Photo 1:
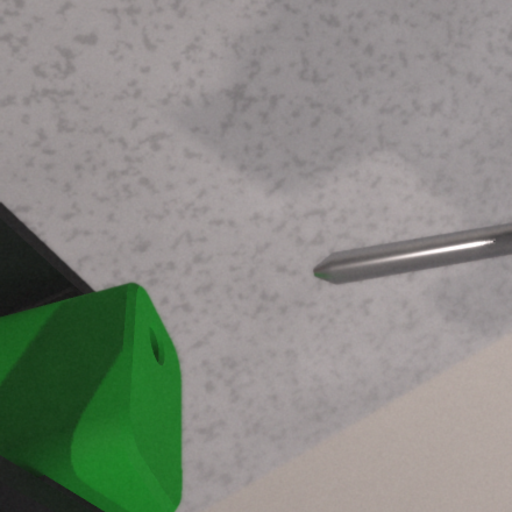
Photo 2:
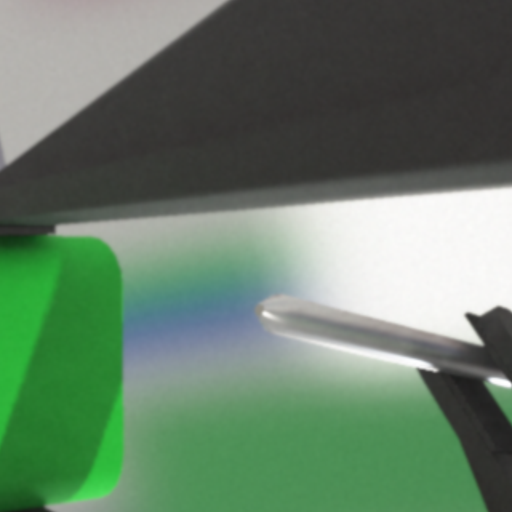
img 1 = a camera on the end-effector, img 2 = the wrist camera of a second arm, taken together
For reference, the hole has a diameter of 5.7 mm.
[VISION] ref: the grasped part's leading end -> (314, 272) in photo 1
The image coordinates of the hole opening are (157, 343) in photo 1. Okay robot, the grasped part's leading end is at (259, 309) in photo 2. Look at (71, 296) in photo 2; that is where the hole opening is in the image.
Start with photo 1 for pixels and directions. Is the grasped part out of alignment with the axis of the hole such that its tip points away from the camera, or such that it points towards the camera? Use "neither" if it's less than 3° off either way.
Away
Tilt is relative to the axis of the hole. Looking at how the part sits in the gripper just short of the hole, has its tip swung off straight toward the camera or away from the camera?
Its tip has swung 9° away from the camera.
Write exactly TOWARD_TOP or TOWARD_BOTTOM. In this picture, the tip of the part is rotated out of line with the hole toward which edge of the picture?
TOWARD_TOP
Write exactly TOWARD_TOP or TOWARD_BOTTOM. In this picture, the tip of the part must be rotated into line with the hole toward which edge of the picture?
TOWARD_BOTTOM
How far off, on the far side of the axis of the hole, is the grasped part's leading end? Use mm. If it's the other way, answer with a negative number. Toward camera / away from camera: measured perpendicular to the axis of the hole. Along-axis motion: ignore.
-6.4
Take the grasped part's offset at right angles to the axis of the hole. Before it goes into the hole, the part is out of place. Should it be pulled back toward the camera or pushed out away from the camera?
Pushed out
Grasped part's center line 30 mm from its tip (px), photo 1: (503, 240)
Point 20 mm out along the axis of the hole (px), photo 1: (292, 303)
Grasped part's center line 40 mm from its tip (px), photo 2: (453, 356)
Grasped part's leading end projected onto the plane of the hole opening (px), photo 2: (111, 315)
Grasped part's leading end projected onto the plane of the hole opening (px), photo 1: (140, 322)
